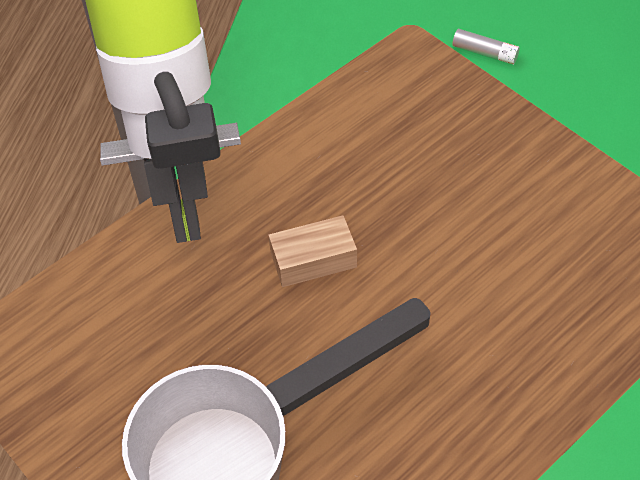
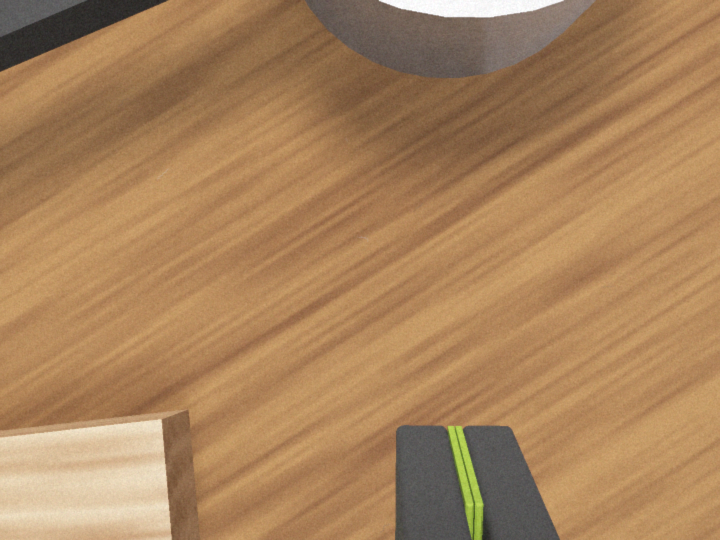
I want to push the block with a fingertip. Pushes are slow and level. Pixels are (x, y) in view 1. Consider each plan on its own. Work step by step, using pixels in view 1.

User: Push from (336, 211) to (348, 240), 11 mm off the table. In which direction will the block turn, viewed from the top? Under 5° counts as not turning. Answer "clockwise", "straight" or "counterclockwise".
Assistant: Center of mass: (312, 251)
Looking along the push, its line passes 33 mm left of the center of mass.
Pushing on the left turns it clockwise.
Answer: clockwise

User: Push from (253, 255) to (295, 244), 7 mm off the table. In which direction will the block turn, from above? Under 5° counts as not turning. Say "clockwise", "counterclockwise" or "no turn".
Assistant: Center of mass: (312, 251)
Looking along the push, its line passes 16 mm left of the center of mass.
Pushing on the left turns it clockwise.
Answer: clockwise
